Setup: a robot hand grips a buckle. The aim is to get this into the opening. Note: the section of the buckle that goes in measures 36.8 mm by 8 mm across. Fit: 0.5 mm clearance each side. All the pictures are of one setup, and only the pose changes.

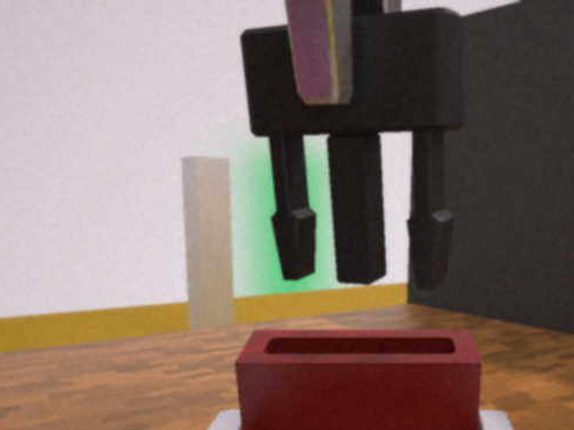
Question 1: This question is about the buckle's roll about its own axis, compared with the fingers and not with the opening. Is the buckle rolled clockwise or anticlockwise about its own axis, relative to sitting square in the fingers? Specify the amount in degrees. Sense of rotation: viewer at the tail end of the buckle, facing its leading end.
0.0°

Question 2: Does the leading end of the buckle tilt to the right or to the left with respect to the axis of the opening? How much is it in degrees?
right, 2.2°

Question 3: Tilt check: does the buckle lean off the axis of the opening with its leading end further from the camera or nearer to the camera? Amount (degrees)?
nearer, 2.3°
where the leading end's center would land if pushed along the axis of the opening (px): [363, 336]

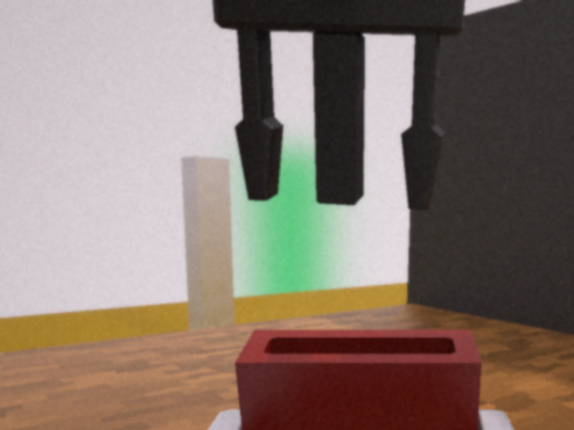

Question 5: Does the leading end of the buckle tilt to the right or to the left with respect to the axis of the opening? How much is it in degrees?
left, 1.5°

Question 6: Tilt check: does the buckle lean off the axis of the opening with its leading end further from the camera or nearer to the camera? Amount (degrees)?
further, 2.6°
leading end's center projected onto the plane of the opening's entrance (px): [345, 343]

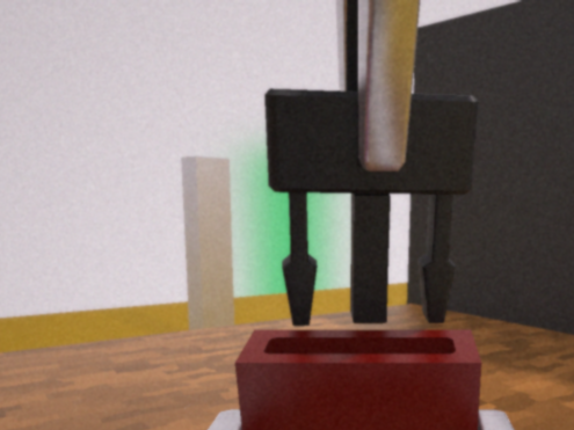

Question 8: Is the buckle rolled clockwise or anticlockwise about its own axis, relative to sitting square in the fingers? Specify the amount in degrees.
clockwise, 5.8°

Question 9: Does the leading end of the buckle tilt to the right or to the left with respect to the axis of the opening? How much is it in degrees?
left, 1.9°

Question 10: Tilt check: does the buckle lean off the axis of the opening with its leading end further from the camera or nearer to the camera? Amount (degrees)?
further, 0.8°
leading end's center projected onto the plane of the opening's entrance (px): [368, 321]

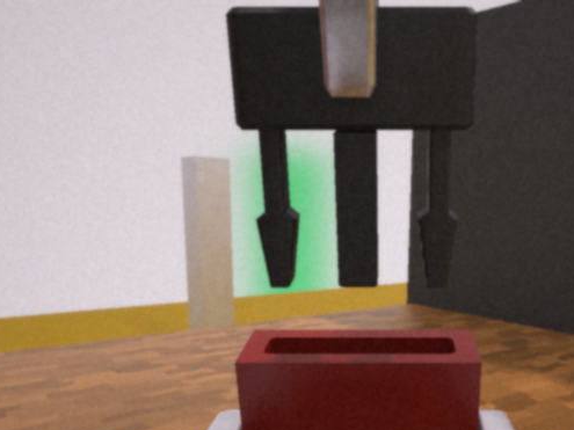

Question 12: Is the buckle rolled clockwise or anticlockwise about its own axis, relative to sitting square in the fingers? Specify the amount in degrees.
0.0°

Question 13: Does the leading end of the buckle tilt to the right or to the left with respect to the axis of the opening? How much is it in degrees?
0.0°

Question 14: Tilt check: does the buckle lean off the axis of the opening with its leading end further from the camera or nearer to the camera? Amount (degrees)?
0.0°
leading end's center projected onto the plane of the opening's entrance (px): [360, 345]

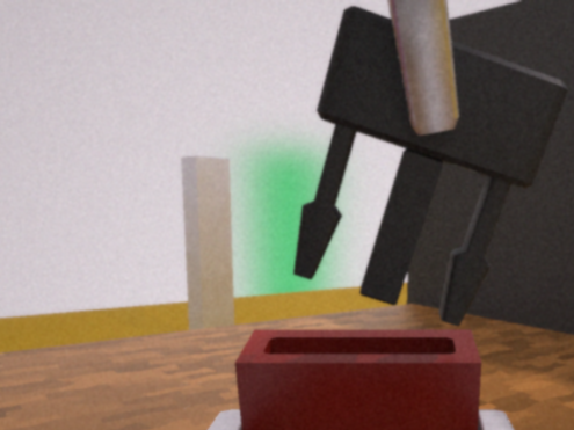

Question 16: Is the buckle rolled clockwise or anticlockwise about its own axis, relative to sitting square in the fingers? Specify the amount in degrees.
clockwise, 2.2°

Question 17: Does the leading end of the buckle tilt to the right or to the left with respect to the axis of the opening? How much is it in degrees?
left, 18.2°

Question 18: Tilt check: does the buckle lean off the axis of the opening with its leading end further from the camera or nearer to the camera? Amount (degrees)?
nearer, 5.1°
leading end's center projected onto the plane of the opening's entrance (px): [378, 345]

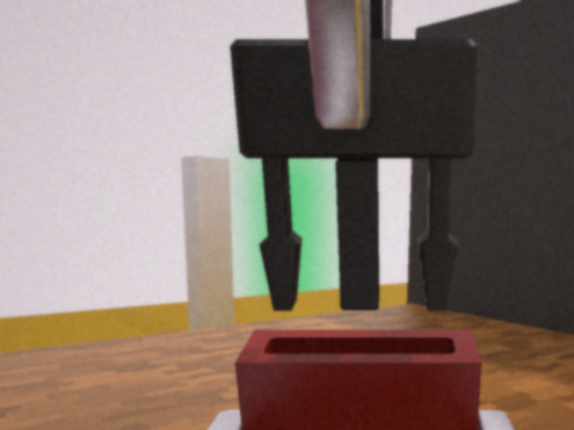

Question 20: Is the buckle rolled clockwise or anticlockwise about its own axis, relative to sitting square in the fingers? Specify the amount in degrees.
anticlockwise, 8.2°

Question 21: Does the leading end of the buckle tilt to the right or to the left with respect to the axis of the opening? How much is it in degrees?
0.0°

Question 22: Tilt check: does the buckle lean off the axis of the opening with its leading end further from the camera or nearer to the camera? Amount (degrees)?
further, 0.2°
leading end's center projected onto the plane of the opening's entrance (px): [361, 345]

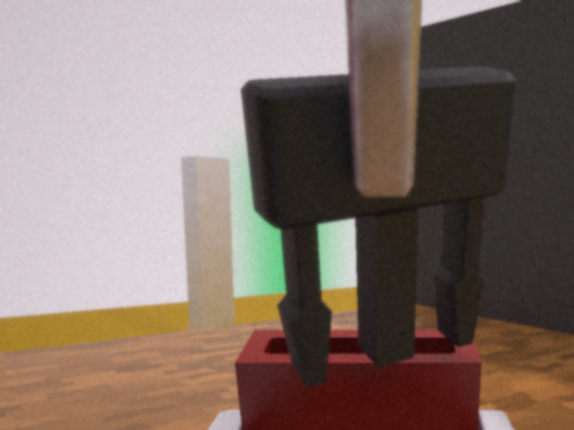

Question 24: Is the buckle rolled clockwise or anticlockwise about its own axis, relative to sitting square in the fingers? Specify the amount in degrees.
anticlockwise, 27.3°

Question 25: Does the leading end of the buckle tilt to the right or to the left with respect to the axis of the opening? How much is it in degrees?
left, 0.1°

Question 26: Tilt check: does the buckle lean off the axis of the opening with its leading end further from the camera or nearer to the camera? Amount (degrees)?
further, 8.5°
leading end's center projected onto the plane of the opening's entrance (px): [385, 370]

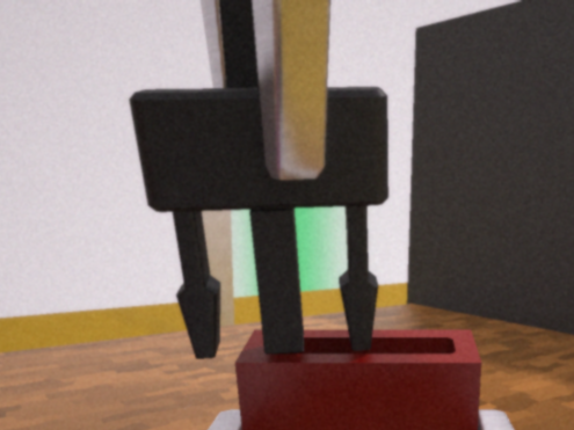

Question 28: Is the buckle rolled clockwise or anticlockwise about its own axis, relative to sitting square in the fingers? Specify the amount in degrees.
clockwise, 24.0°

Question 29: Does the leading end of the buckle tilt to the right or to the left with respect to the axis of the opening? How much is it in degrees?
right, 0.7°

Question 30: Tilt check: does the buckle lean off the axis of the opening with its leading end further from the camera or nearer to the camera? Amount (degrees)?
further, 3.7°
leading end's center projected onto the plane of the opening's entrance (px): [285, 351]
